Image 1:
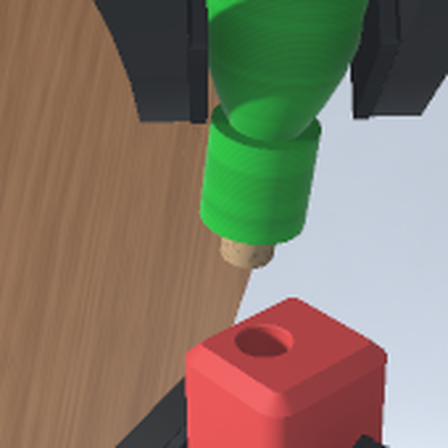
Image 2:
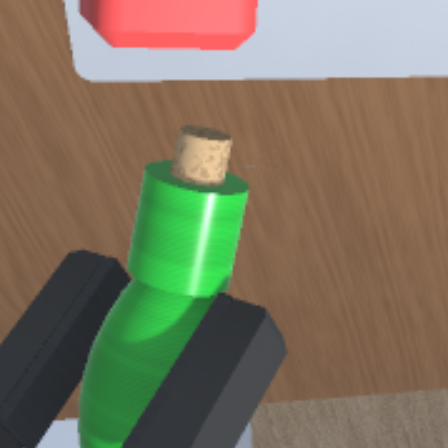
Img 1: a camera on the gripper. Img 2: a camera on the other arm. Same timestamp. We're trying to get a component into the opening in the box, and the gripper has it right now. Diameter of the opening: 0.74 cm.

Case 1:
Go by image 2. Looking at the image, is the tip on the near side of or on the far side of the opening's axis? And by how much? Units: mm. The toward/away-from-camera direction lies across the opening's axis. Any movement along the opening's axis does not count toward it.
Far side, 0.9 mm
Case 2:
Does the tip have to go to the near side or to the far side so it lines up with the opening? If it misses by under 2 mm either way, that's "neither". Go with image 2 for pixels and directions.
neither
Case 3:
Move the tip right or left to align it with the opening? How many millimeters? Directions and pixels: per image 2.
Left, 3.6 mm
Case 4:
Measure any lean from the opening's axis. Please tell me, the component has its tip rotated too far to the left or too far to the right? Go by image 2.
Too far to the right.
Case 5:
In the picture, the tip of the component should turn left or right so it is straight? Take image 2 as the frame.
left
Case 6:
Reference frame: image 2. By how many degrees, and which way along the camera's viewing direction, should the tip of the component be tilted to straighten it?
2° away from the camera
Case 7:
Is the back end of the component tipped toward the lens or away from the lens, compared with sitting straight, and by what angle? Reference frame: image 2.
Away from the lens, 2°
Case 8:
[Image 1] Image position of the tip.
(246, 254)
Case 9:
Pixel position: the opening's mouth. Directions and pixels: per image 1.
(264, 340)
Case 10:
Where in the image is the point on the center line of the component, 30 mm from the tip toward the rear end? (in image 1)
(277, 47)
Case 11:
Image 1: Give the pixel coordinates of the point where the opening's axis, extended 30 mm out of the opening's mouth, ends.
(265, 140)
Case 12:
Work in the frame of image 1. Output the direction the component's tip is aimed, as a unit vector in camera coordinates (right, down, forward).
[-0.10, 0.81, 0.58]
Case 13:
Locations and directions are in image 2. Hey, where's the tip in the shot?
(205, 133)
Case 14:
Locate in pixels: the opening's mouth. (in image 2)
(182, 41)
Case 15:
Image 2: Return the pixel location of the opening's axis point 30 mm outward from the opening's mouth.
(170, 267)
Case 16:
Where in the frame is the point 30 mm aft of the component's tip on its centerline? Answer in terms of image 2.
(163, 345)
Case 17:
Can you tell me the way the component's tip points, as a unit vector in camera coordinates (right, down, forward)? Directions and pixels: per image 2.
[0.17, -0.96, -0.22]
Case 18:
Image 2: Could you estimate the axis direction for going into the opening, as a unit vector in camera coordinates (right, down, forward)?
[0.04, -0.98, -0.18]
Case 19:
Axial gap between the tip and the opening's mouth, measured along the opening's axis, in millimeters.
11.9 mm
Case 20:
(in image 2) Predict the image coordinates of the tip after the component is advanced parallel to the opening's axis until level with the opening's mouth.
(210, 42)
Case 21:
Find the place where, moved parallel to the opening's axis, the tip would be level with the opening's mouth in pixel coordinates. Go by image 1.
(246, 329)
